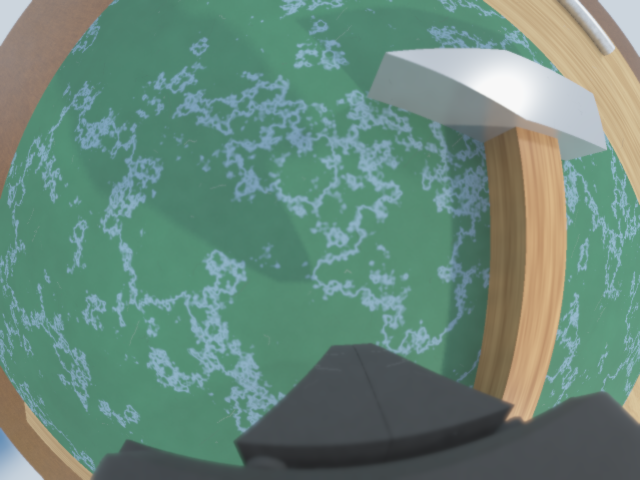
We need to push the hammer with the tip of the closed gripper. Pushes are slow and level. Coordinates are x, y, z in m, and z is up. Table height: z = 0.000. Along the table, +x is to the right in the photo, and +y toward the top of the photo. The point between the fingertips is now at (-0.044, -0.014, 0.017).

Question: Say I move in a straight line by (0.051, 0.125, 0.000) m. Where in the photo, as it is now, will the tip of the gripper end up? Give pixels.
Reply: (464, 21)

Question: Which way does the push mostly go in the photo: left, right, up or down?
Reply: up

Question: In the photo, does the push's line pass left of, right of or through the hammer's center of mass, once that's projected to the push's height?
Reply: Left of it

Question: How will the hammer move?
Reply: It slides, and turns clockwise by about 45° (seen from above).

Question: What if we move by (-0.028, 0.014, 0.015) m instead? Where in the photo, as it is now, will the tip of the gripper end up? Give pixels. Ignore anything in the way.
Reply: (241, 326)

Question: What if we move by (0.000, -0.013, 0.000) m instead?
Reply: (349, 386)

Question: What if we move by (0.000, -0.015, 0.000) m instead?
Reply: (348, 392)
